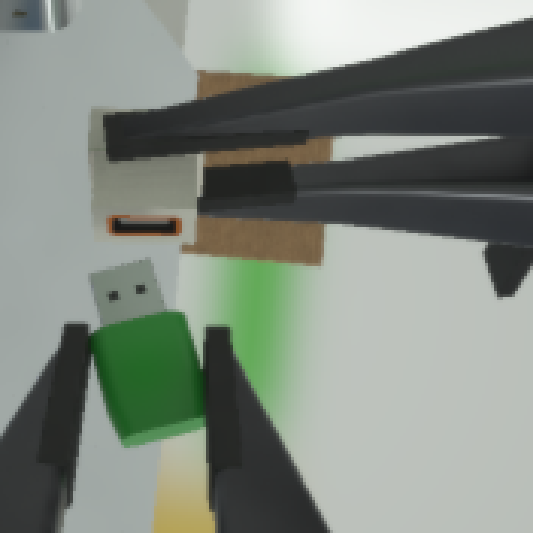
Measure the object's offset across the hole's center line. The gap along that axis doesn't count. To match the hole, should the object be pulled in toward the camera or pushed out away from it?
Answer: Pushed out
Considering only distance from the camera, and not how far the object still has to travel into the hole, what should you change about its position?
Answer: Move it farther from the camera
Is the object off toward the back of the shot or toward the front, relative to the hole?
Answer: Toward the front
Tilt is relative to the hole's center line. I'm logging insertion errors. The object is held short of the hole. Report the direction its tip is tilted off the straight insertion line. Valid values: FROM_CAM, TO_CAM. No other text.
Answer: TO_CAM
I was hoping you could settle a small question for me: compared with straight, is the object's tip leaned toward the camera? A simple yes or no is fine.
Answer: Yes
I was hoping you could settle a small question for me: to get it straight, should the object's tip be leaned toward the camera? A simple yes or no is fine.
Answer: No
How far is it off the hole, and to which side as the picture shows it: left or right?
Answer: 4 mm to the left
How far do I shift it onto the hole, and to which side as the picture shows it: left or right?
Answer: 4 mm to the right
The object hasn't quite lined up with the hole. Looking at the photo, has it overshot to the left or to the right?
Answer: It has overshot to the left.
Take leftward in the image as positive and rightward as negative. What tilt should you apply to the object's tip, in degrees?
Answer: -16.7°
